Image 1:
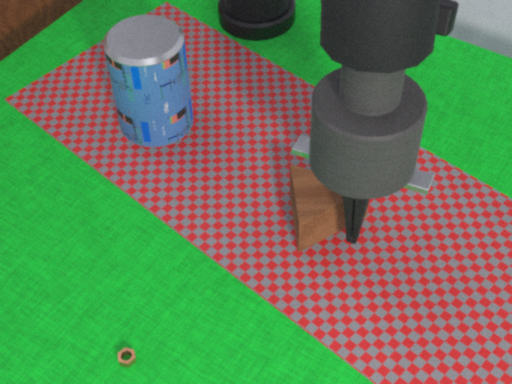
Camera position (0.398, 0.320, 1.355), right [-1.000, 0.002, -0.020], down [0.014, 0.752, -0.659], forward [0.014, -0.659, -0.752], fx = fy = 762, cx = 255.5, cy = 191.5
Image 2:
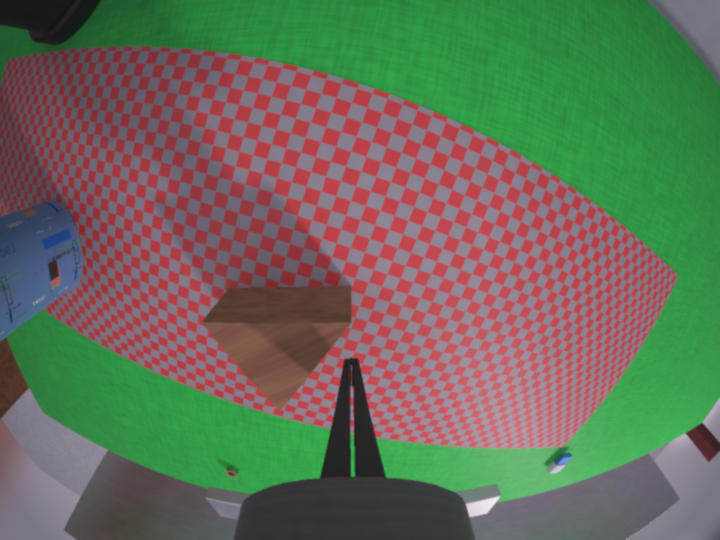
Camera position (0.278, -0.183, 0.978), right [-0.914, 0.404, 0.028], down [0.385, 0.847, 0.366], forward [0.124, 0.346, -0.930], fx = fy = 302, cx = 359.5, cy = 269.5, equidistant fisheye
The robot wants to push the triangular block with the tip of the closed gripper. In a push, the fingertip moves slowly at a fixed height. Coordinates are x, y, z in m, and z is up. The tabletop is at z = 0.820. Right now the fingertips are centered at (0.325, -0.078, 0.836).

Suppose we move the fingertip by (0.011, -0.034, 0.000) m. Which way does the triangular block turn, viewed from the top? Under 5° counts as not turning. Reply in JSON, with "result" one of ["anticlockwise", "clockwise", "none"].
{"result": "anticlockwise"}
